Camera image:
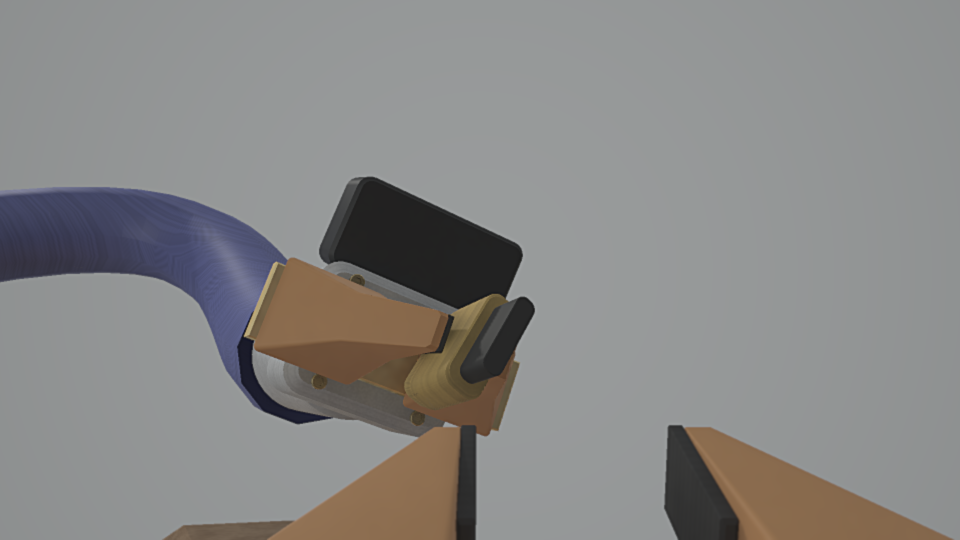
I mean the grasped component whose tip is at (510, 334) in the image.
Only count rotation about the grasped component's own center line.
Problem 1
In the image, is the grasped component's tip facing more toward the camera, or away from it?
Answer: toward
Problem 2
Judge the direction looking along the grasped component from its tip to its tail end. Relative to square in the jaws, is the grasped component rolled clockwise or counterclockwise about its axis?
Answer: clockwise
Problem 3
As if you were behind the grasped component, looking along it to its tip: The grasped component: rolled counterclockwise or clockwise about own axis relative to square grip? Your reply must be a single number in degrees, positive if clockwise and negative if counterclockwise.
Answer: -17.0
